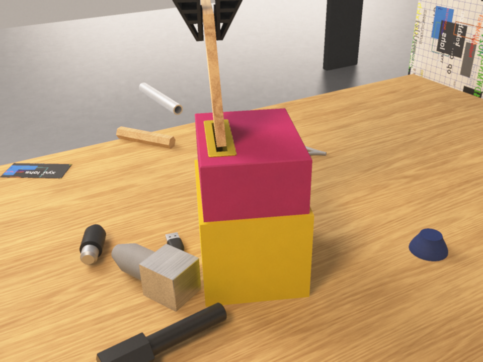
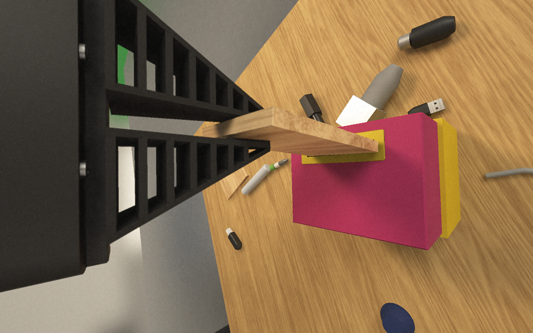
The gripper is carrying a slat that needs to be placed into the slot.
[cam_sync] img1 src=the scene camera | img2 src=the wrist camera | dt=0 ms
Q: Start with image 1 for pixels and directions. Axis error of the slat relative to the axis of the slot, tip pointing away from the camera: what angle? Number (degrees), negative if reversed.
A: 0
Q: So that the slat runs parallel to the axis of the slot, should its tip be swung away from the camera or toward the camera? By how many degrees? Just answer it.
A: 0 deg
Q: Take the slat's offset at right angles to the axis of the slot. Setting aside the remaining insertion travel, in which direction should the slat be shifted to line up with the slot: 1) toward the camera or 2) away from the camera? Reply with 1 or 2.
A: 1
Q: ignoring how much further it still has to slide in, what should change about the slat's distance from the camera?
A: make it closer
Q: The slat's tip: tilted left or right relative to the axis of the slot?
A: right
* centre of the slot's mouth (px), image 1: (219, 136)
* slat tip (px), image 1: (219, 132)
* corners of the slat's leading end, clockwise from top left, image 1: (213, 119), (221, 118), (226, 146), (217, 147)
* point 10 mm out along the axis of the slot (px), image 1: (218, 124)
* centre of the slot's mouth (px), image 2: (336, 149)
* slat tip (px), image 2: (339, 149)
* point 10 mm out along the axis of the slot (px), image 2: (329, 148)
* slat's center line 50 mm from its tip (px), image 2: (296, 140)
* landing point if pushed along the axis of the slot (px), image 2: (341, 149)
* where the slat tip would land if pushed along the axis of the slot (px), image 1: (219, 134)
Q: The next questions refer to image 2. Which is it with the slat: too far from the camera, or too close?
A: Too close to the camera, 4 mm.
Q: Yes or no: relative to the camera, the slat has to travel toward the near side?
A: No
